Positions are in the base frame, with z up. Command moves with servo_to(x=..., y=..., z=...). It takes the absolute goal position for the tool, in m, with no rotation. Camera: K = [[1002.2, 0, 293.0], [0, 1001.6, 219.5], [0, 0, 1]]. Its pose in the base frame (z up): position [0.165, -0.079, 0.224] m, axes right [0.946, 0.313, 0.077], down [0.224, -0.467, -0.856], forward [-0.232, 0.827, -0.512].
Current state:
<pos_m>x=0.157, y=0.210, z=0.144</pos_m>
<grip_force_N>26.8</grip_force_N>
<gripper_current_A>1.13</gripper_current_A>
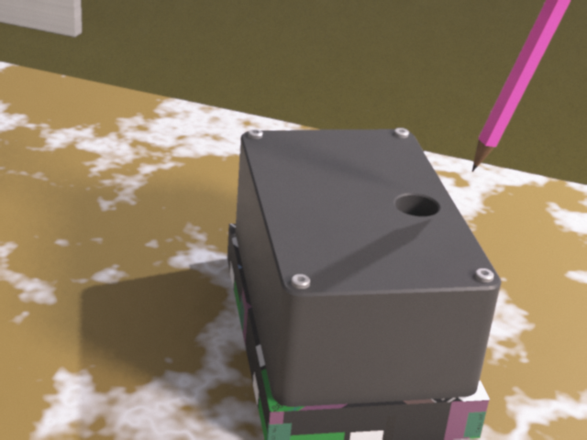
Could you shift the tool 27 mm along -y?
servo_to(x=0.157, y=0.183, z=0.144)

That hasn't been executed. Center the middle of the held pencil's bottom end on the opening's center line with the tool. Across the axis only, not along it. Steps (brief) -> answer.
Now at x=0.157, y=0.210, z=0.144
Move by x=-0.016, y=-0.003, z=0.000
x: 0.157 - 0.016 = 0.141
y: 0.210 - 0.003 = 0.207
z: 0.144 + 0.000 = 0.144
Final answer: servo_to(x=0.141, y=0.207, z=0.144)
